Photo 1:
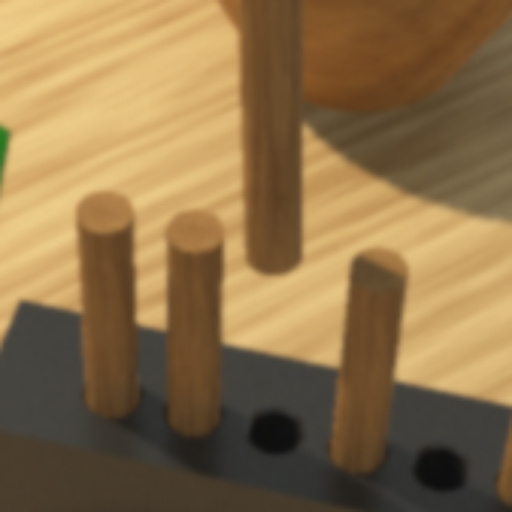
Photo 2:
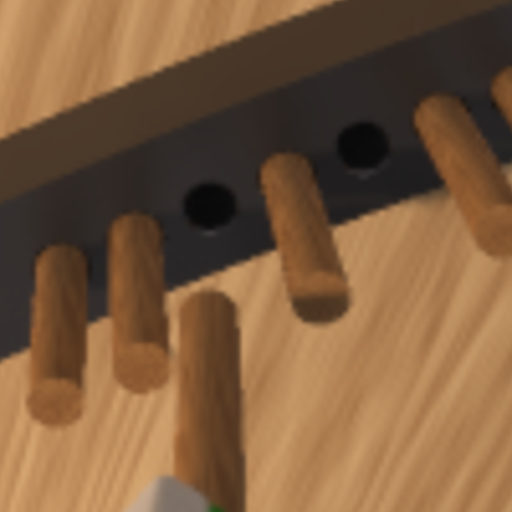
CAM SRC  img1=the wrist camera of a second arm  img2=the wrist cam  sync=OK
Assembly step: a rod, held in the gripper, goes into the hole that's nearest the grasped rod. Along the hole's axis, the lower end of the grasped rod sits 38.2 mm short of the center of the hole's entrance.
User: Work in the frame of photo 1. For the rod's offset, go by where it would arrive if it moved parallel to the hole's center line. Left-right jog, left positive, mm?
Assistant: -1.8 mm

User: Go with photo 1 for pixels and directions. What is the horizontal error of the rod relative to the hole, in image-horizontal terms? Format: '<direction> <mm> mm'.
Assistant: left 1.8 mm

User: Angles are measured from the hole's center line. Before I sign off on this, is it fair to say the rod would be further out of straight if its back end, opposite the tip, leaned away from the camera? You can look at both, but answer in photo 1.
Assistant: Yes

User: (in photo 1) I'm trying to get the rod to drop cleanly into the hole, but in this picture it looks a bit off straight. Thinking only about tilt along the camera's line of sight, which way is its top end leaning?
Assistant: Away from the camera

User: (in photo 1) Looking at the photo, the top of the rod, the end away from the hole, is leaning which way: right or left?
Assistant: left

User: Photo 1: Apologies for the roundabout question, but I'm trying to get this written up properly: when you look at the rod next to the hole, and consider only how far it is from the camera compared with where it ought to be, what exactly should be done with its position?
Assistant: Move it closer to the camera
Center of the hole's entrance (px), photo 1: (275, 430)
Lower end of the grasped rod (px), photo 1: (273, 255)
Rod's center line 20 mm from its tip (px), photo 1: (272, 151)
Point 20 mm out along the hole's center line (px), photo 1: (280, 349)
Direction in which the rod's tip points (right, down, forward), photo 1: [0.01, 0.63, 0.78]
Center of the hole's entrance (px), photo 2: (210, 207)
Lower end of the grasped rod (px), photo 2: (208, 315)
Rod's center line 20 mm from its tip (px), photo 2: (209, 389)
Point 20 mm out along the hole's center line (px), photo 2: (219, 262)
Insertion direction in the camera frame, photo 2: [-0.06, -0.65, 0.75]
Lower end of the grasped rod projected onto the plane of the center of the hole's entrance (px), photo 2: (193, 203)
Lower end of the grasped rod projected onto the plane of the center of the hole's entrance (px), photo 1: (265, 418)

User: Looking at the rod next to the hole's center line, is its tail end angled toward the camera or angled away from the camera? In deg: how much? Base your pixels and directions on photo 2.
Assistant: 1° toward
